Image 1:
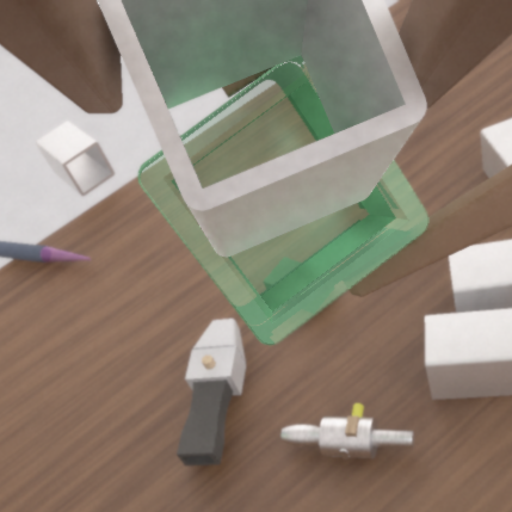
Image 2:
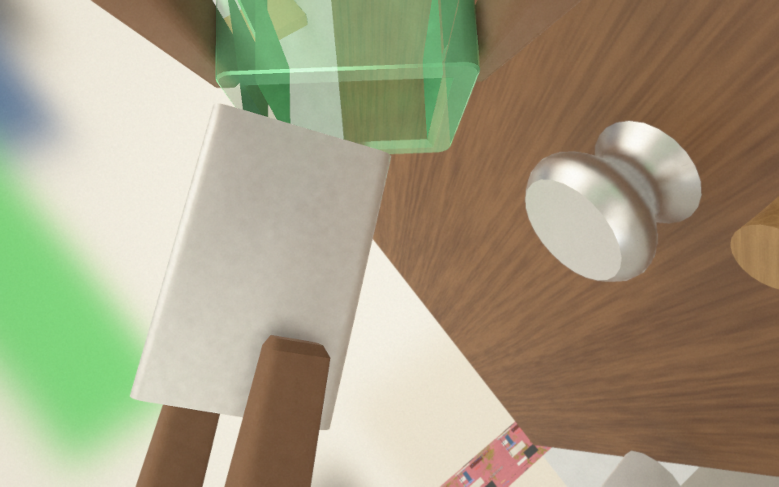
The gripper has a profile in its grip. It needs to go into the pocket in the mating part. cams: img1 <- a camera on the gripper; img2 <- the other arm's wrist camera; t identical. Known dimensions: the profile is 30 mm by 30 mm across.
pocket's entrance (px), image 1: [291, 200]
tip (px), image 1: [263, 148]
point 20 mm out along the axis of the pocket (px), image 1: [314, 202]
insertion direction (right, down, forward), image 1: [-0.22, -0.22, 0.95]
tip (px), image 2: [300, 152]
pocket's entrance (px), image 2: [355, 121]
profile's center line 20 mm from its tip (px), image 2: [274, 254]
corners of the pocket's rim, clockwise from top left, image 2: [255, 89], [443, 81], [427, 145], [290, 150]
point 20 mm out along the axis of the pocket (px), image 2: [359, 223]
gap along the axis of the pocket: 5.9 mm
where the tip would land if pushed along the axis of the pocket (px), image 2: [299, 123]
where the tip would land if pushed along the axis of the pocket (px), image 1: [258, 150]
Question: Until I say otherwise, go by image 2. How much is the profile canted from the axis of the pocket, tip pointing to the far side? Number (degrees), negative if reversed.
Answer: -2
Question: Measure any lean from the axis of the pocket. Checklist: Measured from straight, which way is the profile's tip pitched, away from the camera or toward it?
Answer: The tip is pitched 2° toward the camera.
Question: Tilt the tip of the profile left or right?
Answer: Left
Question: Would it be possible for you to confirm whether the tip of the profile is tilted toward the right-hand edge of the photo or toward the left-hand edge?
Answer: It is tilted toward the right-hand edge.
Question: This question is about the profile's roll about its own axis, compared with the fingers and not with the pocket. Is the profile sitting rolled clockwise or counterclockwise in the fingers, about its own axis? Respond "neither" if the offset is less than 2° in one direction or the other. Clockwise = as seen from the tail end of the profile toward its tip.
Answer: counterclockwise
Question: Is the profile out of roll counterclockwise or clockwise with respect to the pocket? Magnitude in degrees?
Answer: 14° clockwise
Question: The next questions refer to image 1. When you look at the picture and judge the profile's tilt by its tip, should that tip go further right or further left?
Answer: The tip should go further left.
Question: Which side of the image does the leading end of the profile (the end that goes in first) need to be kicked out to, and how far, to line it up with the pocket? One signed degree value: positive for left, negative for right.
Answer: 9°
